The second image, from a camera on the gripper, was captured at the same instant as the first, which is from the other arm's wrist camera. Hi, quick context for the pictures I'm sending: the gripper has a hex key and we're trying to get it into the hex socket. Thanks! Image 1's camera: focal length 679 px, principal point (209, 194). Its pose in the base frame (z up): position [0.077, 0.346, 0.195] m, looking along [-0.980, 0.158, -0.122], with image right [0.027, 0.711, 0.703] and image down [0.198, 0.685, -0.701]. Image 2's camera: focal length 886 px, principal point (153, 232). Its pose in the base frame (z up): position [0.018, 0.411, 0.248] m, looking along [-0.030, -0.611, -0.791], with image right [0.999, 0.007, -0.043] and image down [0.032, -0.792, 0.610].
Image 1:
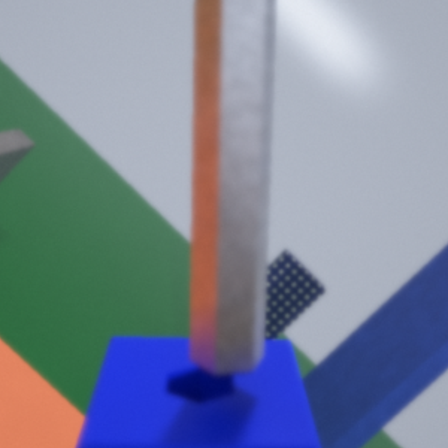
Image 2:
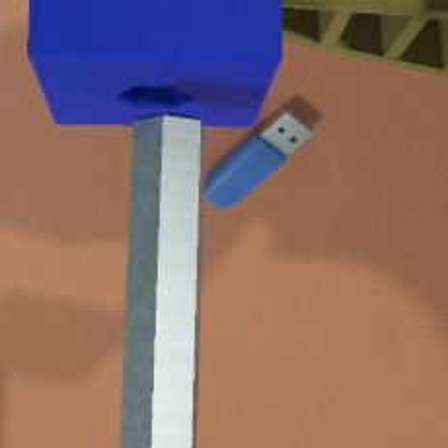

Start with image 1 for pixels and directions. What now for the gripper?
Turn the hex key 19.8 deg counterclockwise, as seen from its rear end. Shift the hex key 2.6 mm left and 1.4 mm away from the camera. Then push it straight in.
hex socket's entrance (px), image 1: (200, 383)
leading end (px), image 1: (226, 361)
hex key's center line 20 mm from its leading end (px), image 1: (232, 155)
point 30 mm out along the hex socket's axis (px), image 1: (206, 76)
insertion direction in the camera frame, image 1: [-0.02, 0.97, 0.22]
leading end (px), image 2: (170, 121)
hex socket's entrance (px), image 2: (154, 97)
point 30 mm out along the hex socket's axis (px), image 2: (150, 413)
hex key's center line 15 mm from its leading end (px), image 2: (164, 281)
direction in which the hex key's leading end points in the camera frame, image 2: [0.04, -0.99, 0.15]
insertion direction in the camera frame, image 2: [0.01, -0.99, 0.15]
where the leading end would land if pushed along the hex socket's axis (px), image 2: (170, 89)
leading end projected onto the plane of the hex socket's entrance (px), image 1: (226, 391)
